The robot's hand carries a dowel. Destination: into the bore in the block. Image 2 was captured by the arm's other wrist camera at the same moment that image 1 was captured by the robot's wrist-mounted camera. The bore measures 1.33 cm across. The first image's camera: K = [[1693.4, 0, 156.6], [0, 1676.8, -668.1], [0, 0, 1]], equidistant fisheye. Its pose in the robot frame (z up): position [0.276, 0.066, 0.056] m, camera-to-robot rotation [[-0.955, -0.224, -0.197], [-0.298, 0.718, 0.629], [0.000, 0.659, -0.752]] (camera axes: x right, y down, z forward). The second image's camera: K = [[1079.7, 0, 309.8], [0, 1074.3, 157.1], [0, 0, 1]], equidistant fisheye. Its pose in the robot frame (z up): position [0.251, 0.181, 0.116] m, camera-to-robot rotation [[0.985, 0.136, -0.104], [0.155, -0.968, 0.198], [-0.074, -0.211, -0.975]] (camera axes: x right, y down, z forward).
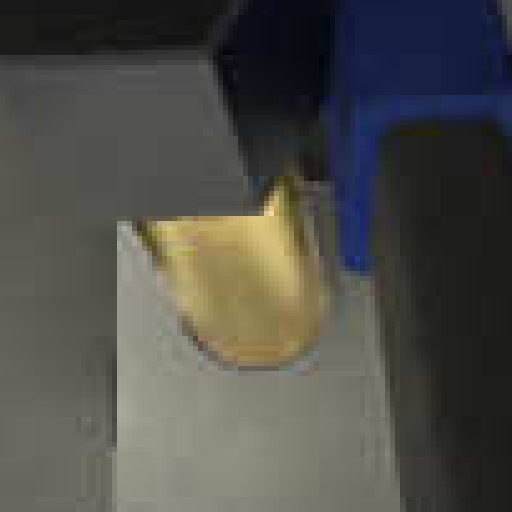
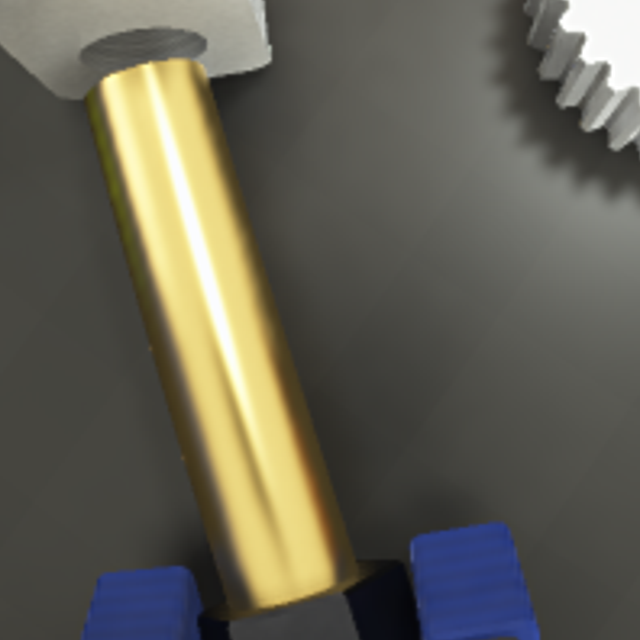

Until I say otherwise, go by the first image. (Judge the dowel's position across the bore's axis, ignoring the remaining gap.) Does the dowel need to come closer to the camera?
No.
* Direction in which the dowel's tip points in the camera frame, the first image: [0.15, 0.75, 0.65]
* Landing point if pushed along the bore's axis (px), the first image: [254, 312]

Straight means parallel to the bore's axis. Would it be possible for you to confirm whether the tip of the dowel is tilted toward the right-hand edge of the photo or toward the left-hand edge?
It is tilted toward the right-hand edge.

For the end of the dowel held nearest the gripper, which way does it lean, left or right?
left
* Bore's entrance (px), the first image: [253, 302]
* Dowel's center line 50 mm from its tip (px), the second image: [290, 575]
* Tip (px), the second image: [144, 86]
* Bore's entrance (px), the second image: [143, 51]
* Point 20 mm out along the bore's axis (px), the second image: [165, 243]

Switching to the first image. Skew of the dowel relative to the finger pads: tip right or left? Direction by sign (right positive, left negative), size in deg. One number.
9
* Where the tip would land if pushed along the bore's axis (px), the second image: [140, 48]
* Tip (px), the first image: [256, 301]
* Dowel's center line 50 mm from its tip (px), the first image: [175, 95]
